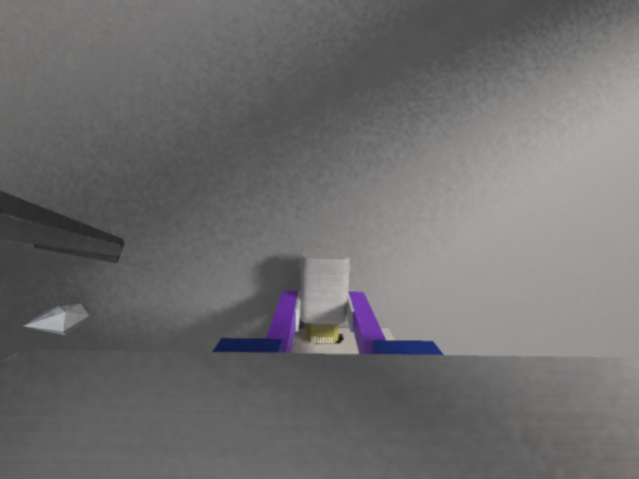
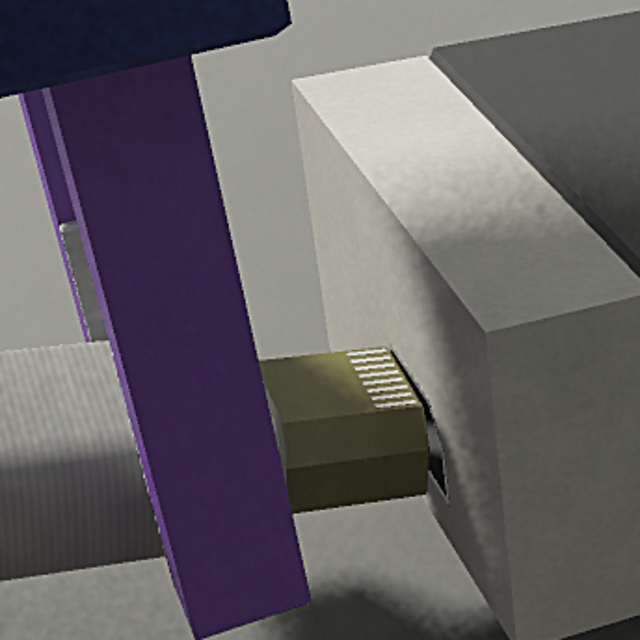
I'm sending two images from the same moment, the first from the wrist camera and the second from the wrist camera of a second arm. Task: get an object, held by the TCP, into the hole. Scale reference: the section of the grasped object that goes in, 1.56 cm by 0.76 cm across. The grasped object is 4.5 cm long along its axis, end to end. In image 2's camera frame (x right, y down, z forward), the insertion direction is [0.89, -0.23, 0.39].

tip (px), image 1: [321, 338]
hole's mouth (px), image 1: [327, 338]
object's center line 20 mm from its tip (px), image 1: [323, 303]
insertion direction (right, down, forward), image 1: [-0.02, 0.98, 0.21]
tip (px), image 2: [404, 412]
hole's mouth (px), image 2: [415, 415]
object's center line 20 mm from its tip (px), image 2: [174, 441]
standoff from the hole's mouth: 2 mm
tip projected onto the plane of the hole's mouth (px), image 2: [421, 408]
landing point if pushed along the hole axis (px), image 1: [321, 341]
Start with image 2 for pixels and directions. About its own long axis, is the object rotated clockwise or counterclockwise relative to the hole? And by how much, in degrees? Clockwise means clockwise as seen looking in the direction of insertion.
2.5° clockwise
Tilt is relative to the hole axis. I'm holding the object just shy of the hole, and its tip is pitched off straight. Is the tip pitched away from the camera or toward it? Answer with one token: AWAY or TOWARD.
AWAY
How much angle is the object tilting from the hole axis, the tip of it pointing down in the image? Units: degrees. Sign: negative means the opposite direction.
6.9
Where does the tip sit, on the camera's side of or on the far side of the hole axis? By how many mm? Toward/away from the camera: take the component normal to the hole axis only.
4 mm to the camera's side
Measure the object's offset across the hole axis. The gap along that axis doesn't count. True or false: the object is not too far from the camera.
True
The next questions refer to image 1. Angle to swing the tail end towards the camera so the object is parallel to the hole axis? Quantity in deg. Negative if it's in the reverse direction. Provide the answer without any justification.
-7.7
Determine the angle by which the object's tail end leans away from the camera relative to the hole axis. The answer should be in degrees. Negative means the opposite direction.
-7.7
